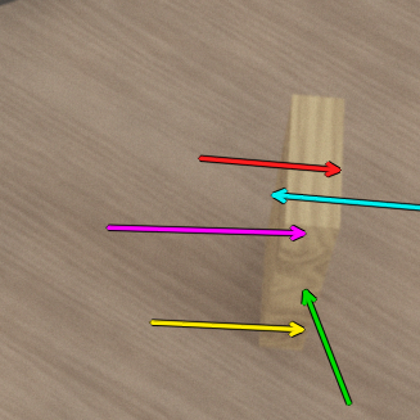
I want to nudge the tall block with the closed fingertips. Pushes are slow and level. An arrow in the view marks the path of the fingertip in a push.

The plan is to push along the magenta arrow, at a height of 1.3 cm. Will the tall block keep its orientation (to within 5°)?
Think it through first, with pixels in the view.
The push goes from (108, 227) to (302, 233).
In the view, it goes mostly right.
The center of mass is at (297, 233). Projected to the push's height, it's at (287, 278).
The push's line passes above the center of mass.
Pushing right, above the center of mass, turns it clockwise.
Answer: No.
